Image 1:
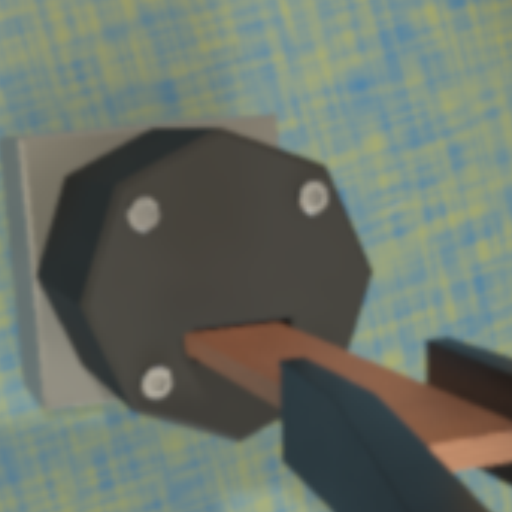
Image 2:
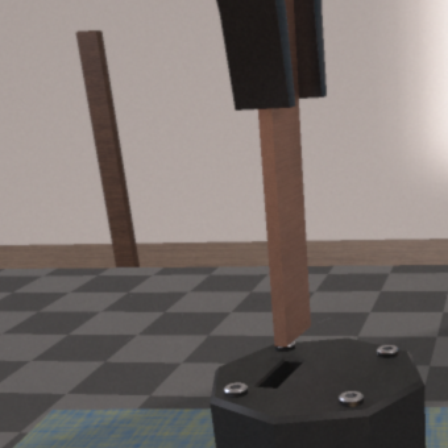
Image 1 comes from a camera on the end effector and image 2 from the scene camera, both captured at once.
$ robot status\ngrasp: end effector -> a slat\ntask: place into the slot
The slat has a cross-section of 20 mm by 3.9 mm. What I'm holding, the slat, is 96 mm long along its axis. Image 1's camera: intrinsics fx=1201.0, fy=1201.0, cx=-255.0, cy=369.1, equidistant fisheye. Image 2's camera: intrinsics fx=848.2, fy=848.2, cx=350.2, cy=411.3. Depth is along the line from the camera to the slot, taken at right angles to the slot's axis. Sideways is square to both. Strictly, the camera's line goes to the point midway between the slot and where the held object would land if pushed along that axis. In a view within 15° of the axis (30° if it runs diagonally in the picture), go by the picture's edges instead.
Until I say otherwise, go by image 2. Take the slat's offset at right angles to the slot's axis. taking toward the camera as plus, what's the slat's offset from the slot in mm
-4.5 mm
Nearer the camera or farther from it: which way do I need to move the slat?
Nearer the camera.
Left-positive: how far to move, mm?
4.9 mm
